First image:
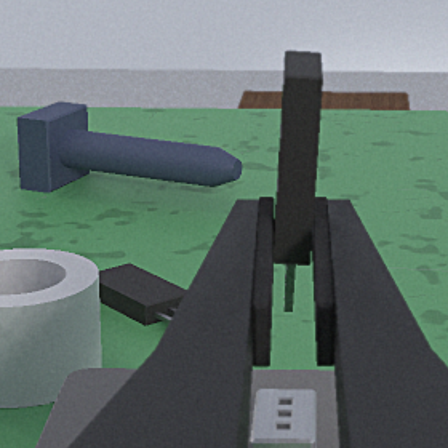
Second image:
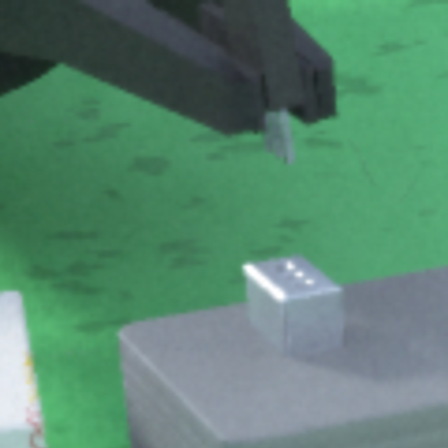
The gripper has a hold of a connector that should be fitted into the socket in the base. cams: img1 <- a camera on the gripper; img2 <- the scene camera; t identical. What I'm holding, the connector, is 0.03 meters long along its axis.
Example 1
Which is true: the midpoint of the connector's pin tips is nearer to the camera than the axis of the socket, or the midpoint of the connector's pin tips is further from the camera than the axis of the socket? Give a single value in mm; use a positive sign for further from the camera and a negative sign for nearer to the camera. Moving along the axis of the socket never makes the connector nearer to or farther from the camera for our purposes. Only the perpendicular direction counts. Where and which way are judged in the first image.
1

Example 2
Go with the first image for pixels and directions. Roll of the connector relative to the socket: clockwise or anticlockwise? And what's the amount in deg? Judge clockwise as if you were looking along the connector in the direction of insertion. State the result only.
1.6° anticlockwise

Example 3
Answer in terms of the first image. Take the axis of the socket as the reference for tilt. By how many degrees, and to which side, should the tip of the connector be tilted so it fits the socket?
3.5° to the right

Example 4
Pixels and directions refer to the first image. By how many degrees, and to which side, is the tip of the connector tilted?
3.5° to the left

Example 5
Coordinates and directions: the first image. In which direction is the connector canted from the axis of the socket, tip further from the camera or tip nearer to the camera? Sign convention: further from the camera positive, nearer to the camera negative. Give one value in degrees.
3.2

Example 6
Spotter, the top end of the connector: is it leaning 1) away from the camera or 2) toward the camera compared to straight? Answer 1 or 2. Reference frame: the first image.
2

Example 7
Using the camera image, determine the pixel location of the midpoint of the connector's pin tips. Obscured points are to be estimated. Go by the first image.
(288,298)

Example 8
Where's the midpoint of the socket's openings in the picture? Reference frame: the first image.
(284,413)

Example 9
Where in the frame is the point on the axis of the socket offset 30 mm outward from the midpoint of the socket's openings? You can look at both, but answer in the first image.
(283,185)

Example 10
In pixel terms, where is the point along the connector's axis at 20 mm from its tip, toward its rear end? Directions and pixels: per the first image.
(298,145)

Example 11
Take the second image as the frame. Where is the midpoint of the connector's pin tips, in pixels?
(280,156)

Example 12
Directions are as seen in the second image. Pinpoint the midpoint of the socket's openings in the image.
(292,275)

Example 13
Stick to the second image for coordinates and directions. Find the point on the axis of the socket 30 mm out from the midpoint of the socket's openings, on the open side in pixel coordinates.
(273,33)

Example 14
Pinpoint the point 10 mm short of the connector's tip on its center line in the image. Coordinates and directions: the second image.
(267,74)

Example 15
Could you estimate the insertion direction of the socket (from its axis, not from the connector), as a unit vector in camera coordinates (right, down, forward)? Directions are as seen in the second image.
[0.05, 0.87, 0.49]

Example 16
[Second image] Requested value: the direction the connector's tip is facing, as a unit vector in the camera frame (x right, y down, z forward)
[0.13, 0.88, 0.46]

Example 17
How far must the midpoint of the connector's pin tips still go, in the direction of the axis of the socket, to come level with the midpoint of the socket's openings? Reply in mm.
15 mm

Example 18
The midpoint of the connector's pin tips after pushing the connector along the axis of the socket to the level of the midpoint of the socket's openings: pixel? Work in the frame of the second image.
(289,277)

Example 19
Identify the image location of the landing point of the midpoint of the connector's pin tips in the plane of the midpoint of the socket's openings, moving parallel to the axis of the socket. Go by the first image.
(288,411)

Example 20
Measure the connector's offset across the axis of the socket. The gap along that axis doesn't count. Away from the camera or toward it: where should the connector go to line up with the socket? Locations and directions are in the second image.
Away from it

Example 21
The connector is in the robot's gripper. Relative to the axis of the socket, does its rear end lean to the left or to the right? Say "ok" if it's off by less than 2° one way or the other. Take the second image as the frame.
left

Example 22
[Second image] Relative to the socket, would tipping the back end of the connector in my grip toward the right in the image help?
Yes
